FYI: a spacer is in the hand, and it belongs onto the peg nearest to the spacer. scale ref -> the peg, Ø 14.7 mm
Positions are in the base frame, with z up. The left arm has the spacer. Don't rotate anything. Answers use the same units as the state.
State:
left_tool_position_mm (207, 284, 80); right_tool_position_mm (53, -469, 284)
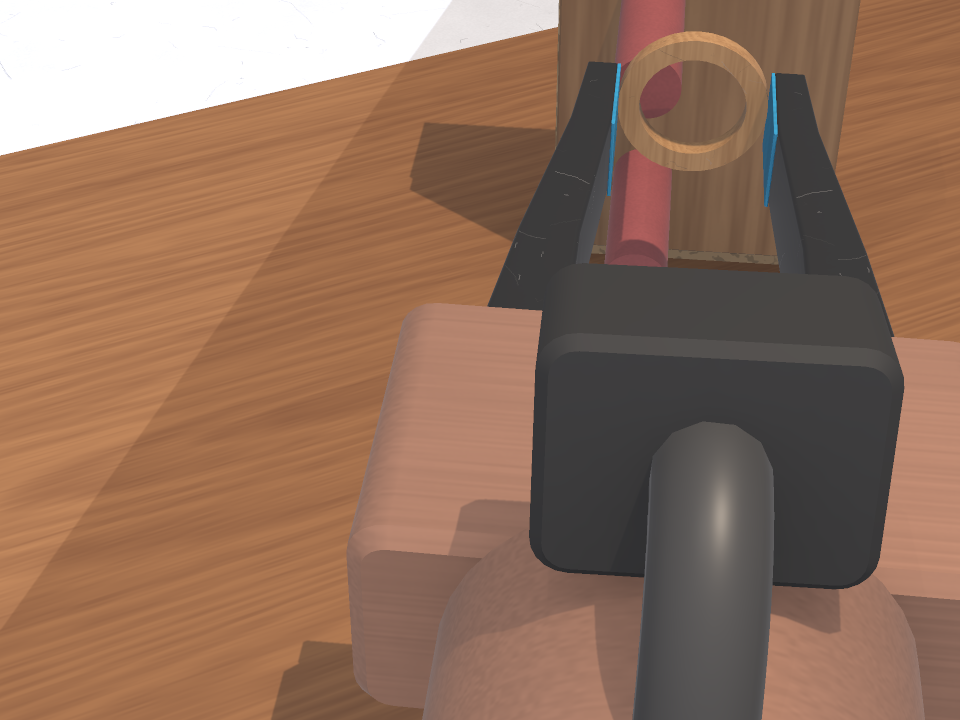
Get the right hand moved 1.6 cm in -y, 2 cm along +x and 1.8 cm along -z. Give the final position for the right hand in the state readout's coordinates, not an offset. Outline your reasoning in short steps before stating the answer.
Now at (53, -469, 284)
Move by (20, -16, -18)
x: 53 + 20 = 73
y: -469 - 16 = -485
z: 284 - 18 = 266
Answer: (73, -485, 266)
